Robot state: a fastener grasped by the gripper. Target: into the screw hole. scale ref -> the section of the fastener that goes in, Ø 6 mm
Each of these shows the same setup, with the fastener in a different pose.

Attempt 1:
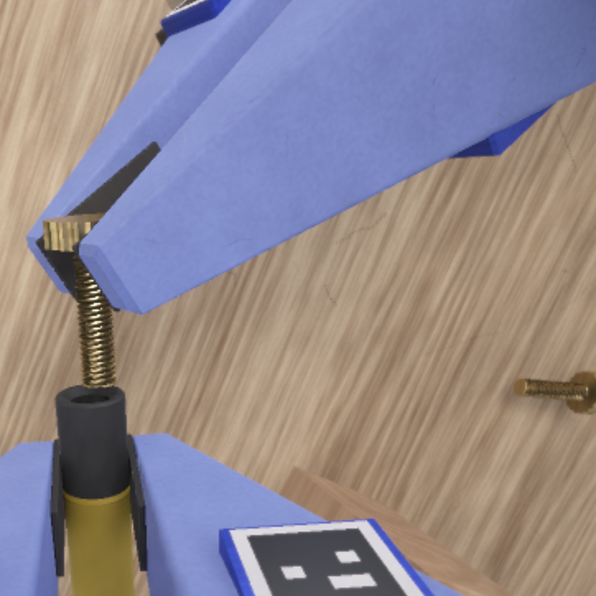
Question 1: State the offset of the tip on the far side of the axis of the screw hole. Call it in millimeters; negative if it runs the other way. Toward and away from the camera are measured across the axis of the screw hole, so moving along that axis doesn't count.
0.5

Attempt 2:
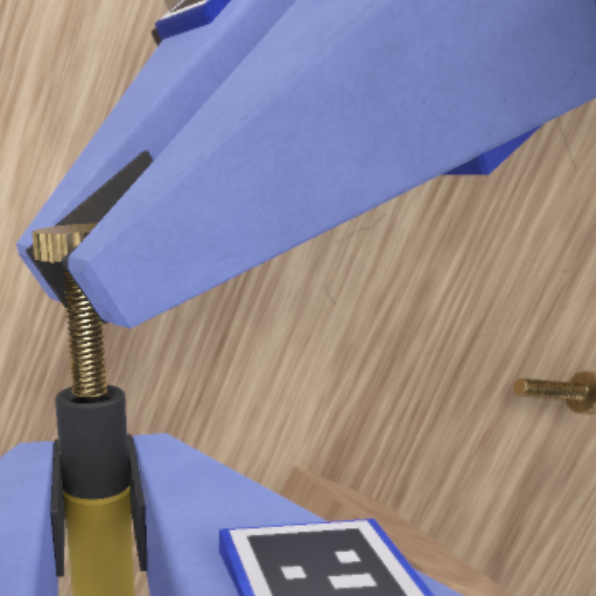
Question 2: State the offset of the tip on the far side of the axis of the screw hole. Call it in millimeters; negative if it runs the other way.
0.0

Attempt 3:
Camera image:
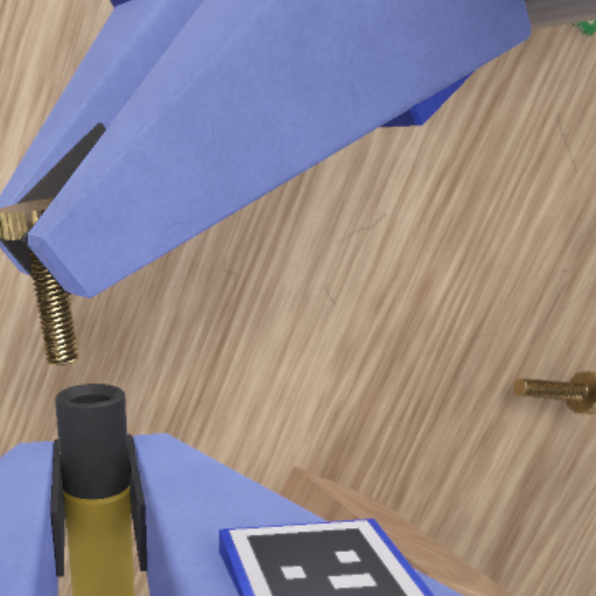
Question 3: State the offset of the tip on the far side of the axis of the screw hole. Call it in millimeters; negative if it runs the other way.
9.3

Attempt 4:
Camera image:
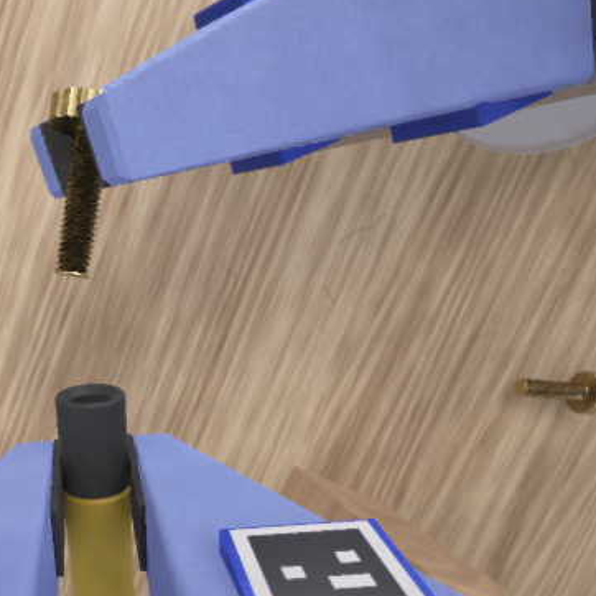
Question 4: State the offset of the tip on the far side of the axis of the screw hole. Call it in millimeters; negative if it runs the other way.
4.5
